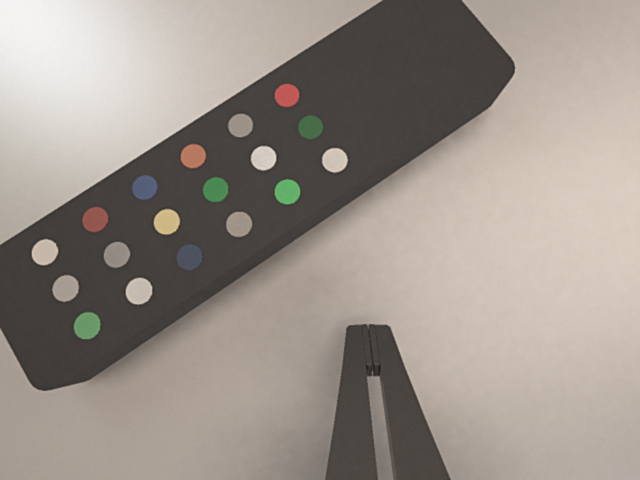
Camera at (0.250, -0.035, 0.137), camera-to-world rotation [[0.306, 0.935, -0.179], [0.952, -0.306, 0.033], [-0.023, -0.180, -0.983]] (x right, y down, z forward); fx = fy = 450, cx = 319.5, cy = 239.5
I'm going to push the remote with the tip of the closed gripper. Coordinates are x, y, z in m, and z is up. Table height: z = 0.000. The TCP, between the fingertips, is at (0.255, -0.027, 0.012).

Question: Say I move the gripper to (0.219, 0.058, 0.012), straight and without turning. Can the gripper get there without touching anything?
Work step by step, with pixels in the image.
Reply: Path of the gripper's tip: (367, 329) to (600, 120)
Height above the table: 0.012 m to 0.012 m
Nothing is in the way.
Answer: Yes.
